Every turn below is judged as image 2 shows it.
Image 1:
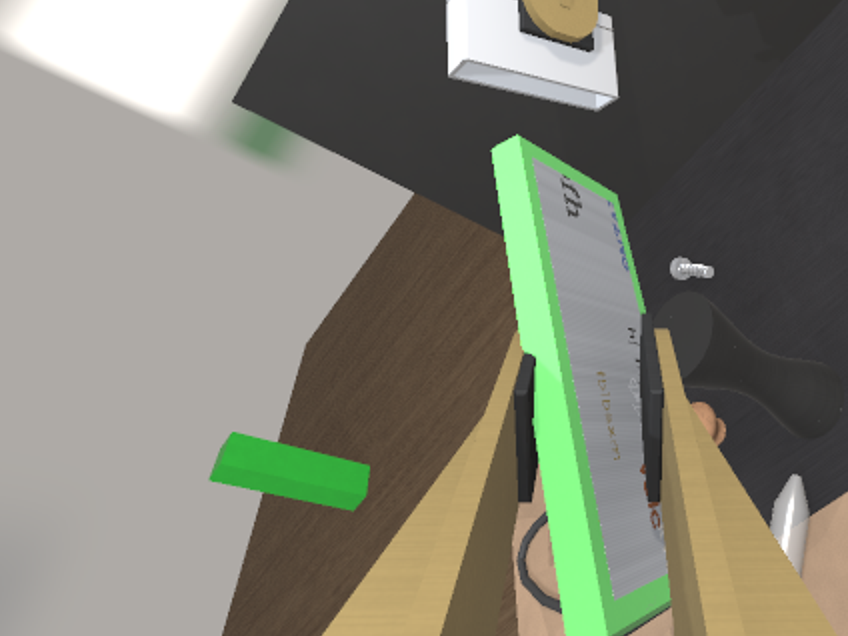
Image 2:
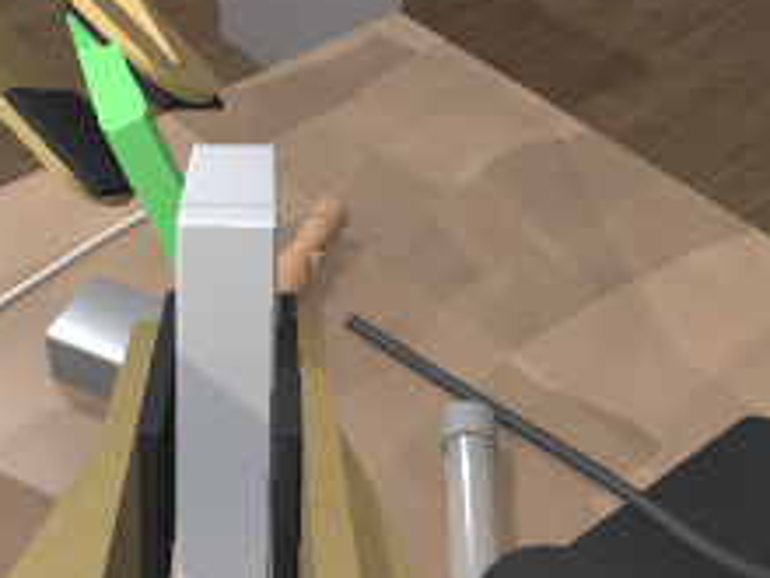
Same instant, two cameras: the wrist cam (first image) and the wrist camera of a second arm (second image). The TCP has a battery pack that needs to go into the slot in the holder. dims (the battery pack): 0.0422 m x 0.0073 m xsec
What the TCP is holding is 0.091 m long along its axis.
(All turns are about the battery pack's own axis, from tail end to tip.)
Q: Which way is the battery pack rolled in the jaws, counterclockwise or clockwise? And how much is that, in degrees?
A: 31 degrees clockwise
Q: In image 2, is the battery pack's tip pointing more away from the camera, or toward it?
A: Toward
